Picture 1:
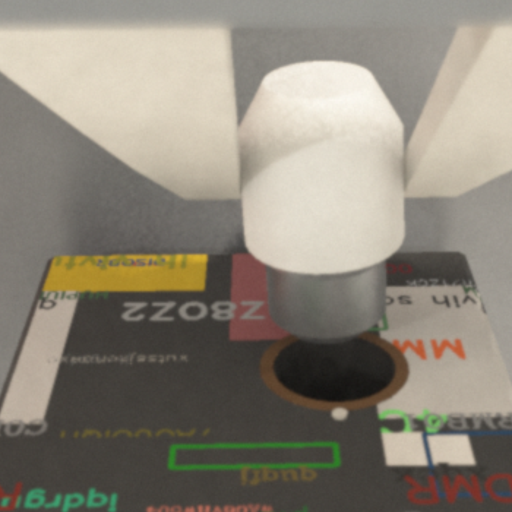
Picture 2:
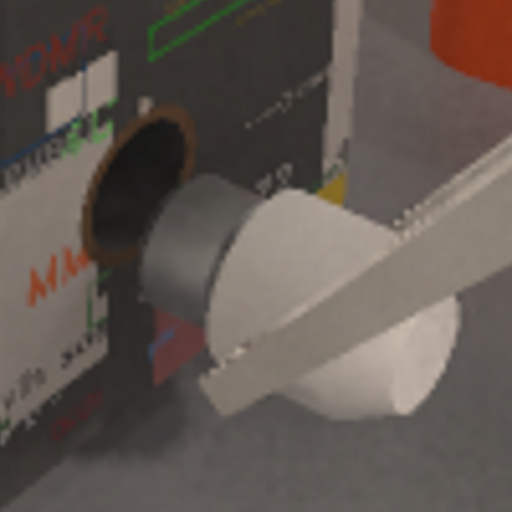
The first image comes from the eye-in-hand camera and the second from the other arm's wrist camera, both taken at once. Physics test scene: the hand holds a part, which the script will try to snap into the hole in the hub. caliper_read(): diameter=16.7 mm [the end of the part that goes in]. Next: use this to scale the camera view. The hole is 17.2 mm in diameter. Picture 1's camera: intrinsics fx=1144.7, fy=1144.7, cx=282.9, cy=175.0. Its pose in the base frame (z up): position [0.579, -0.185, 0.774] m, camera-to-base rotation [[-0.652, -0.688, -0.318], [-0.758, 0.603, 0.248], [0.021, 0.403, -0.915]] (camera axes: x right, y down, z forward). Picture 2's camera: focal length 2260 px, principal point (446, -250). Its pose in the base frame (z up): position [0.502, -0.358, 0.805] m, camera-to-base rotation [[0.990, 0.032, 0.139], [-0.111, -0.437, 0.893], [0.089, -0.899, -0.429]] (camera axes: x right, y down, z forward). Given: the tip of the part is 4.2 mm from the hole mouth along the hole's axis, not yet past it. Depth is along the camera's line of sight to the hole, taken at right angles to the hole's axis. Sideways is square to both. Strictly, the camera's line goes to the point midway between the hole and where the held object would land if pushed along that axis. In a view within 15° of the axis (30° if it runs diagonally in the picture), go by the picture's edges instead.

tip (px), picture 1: (328, 321)
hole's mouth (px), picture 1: (334, 366)
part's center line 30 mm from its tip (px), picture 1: (319, 127)
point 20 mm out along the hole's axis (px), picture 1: (336, 239)
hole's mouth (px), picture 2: (139, 185)
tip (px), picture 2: (168, 232)
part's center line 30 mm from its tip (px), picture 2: (376, 330)
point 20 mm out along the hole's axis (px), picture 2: (270, 254)
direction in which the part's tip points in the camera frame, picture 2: [-0.85, -0.28, 0.44]
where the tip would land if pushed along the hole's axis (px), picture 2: (141, 218)
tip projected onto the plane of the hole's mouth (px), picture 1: (327, 346)
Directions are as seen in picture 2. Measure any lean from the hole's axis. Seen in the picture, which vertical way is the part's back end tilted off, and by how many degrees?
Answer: Up, 3°
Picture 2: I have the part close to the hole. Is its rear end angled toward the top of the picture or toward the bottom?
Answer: Top
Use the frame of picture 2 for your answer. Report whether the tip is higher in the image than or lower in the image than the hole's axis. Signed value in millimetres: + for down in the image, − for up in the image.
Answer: 3.3
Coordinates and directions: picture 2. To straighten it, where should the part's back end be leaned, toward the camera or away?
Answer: It should be leaned toward the camera.
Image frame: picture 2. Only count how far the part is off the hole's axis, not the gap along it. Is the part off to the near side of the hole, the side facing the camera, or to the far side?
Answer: far
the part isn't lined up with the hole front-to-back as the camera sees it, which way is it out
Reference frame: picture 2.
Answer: back, away from the camera
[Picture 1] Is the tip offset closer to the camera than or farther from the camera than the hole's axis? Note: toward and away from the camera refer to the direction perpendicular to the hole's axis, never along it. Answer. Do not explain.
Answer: farther
